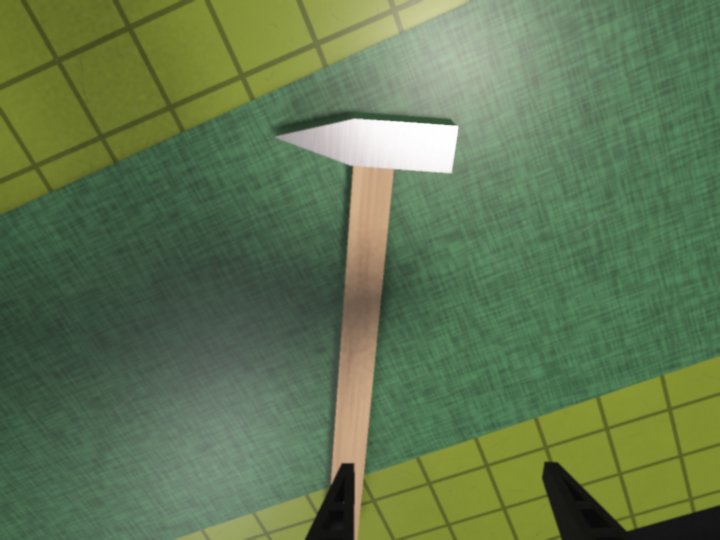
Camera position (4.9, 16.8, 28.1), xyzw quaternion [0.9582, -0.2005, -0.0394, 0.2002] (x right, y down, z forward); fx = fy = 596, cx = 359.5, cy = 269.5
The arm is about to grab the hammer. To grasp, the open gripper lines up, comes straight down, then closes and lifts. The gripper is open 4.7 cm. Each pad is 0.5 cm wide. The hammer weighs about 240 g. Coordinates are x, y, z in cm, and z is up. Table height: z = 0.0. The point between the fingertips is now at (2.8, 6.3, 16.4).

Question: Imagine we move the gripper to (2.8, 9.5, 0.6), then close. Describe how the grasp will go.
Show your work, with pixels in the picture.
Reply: Open fingertips: (328, 185) and (427, 185)
Their height above the table: 0.6 cm
Way in: clear.
The fingers overlap it by 0.9 cm from their tips.
Width at the pads: 1.8 cm
Once gripped, the pads press on it head-on.
Weight: about 240 g
Center of mass: (376, 186), 0.2 cm horizontally from the middle of where it's gripped
The pads can hold that.
Answer: It's held firmly, and lifts cleanly.

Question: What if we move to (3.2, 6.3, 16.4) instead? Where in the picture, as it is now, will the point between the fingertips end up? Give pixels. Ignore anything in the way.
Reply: (462, 464)

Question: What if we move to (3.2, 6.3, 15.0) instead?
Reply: (454, 428)

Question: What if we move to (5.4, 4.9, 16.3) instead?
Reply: (562, 474)
